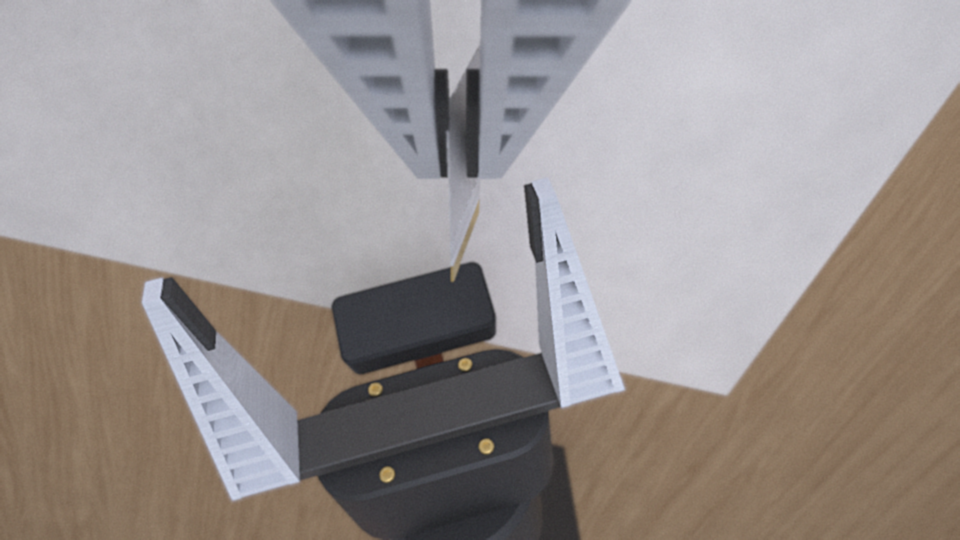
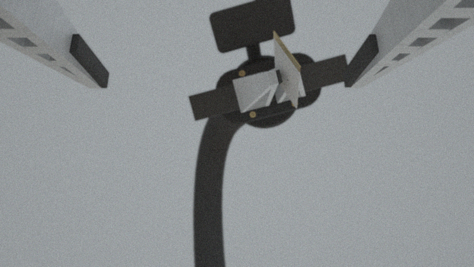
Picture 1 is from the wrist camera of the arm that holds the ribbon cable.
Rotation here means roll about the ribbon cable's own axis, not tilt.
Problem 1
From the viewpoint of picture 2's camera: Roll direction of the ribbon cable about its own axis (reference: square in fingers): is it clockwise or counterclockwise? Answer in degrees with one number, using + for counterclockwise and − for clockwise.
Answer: 14.1
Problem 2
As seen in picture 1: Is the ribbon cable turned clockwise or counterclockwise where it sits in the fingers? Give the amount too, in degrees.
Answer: Clockwise, 14.1°
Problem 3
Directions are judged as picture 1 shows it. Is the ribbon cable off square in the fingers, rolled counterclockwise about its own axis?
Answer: No
